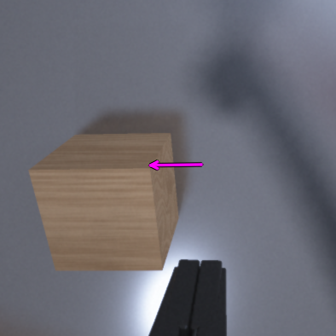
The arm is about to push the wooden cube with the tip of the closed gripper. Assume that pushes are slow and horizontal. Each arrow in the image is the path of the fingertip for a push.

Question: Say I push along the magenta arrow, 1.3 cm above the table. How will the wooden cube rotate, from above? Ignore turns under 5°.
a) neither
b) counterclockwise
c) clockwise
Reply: b

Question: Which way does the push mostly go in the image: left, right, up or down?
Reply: left

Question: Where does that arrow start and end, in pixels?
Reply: From (201, 164) to (150, 165)
